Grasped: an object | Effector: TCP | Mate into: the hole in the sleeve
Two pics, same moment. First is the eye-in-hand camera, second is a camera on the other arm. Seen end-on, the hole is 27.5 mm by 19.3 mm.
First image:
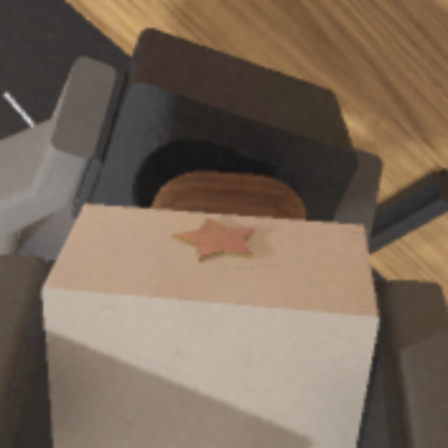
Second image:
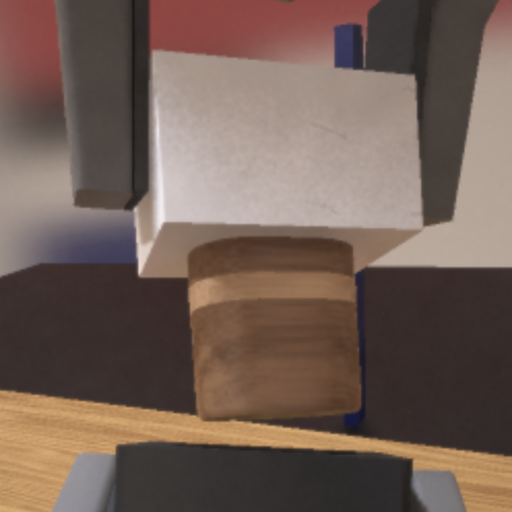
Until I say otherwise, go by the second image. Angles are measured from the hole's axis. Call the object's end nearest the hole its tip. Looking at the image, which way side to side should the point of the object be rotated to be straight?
Left
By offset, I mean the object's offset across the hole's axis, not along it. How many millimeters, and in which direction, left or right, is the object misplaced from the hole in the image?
2.2 mm, right
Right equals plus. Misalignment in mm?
2.2 mm
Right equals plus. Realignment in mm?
-2.2 mm
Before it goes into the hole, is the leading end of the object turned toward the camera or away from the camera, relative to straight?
toward
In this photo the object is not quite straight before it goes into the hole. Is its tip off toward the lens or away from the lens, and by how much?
Toward the lens, 2°
